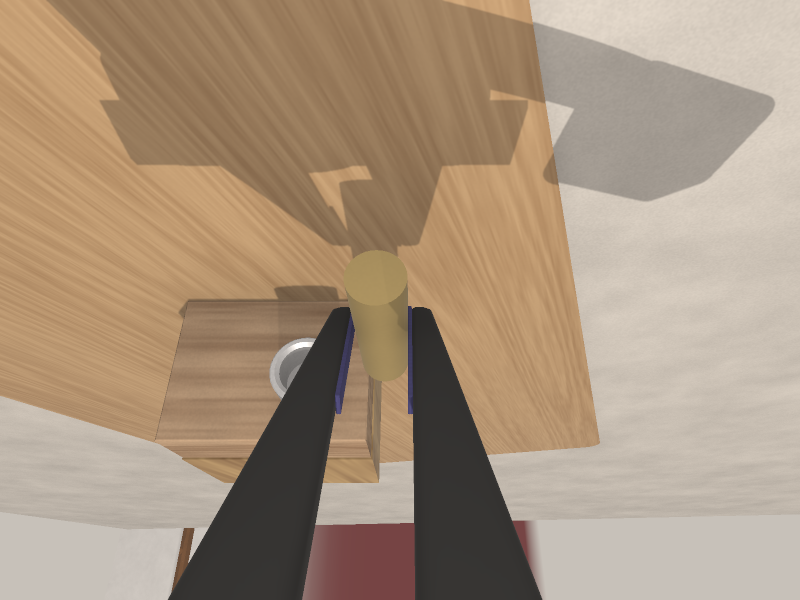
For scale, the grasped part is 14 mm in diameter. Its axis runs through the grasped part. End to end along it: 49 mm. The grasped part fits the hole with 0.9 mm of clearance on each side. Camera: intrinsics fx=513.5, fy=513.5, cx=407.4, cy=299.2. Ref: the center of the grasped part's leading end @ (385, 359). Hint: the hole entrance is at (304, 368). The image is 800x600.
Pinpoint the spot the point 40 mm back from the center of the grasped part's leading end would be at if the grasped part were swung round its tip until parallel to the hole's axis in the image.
(379, 294)
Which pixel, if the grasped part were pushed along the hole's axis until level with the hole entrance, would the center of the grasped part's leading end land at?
(386, 363)
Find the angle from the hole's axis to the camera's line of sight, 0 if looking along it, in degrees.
24°
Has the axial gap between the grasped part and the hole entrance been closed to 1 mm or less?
No
